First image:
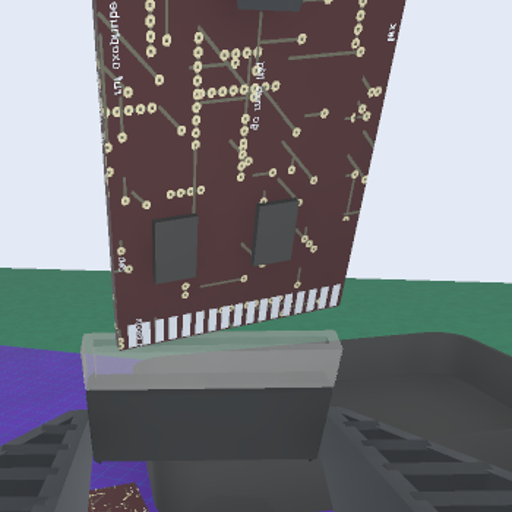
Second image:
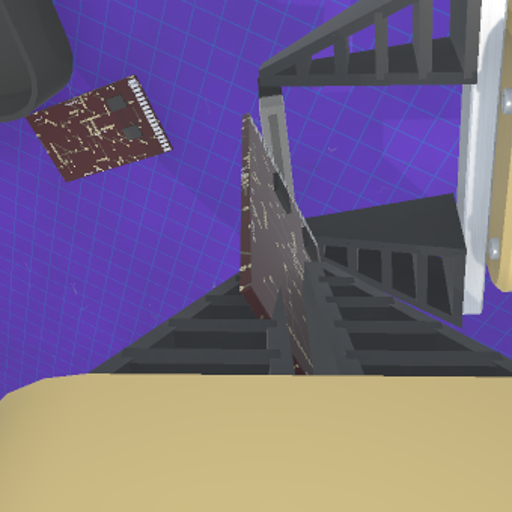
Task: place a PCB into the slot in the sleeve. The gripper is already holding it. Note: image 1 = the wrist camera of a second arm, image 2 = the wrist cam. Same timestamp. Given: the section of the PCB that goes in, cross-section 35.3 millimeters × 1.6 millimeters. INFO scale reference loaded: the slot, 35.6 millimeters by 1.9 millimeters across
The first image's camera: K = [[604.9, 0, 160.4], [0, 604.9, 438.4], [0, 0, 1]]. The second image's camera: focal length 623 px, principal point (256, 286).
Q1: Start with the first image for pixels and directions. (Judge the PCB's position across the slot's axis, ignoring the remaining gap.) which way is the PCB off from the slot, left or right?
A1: right
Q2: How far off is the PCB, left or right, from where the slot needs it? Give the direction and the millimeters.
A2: 3.1 mm right
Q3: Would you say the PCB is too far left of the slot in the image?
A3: No
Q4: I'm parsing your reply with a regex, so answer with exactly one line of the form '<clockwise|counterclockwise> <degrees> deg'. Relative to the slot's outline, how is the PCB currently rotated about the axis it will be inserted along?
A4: counterclockwise 19 deg
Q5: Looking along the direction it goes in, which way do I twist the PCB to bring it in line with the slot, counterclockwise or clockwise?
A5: Twist it 19° clockwise.
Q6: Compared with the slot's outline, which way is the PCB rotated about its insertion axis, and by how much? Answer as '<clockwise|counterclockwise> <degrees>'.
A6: counterclockwise 19
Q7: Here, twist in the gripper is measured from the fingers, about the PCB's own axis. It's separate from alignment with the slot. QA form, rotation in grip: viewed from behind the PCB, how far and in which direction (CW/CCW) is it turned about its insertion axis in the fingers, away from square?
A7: 28° CCW
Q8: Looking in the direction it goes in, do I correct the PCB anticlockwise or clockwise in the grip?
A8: clockwise
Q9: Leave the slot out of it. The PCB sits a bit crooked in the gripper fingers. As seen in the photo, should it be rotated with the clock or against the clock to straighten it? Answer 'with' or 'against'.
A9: with
